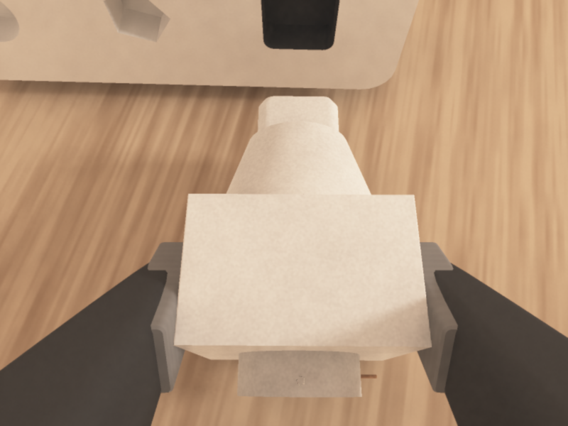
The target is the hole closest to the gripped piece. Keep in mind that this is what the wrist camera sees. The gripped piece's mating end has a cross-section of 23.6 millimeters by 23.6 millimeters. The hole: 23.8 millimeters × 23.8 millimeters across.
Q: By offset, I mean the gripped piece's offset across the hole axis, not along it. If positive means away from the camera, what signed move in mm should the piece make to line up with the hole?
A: -11.9 mm
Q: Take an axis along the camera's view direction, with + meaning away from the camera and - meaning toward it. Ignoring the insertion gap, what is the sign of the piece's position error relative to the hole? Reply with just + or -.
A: +
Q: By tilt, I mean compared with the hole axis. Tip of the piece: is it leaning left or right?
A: Left.
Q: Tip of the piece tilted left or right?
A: Left
